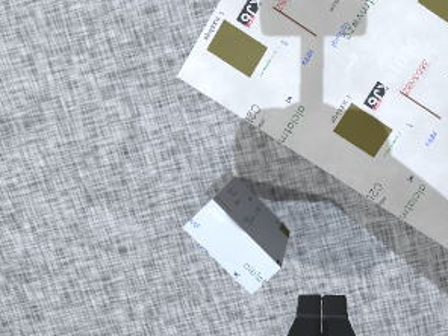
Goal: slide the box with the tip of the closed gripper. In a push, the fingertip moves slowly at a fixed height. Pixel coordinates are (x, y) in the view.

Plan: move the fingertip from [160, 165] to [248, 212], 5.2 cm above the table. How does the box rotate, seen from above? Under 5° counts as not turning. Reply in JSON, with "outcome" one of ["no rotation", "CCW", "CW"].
{"outcome": "CW"}
